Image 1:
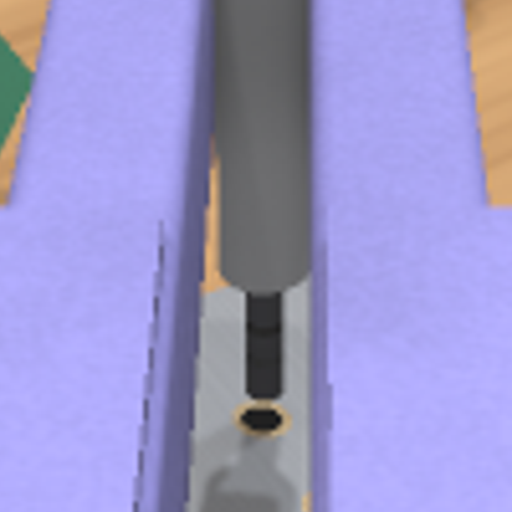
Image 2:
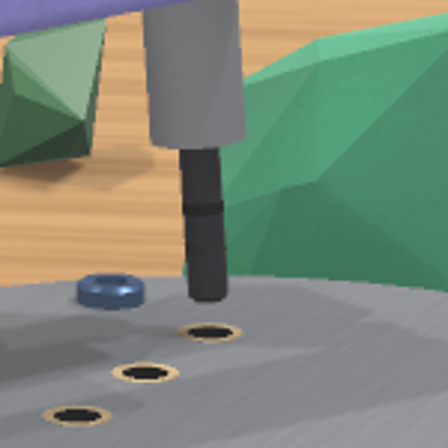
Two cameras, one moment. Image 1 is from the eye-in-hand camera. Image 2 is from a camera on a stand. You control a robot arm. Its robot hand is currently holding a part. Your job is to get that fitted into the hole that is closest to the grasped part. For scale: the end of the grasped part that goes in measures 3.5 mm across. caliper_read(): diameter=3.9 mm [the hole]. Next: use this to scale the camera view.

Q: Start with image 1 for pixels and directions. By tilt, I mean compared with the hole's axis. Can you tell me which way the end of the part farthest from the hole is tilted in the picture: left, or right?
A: Left
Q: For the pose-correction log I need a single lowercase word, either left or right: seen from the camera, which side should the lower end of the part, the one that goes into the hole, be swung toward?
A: left
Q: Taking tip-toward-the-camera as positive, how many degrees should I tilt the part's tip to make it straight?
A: 2 degrees
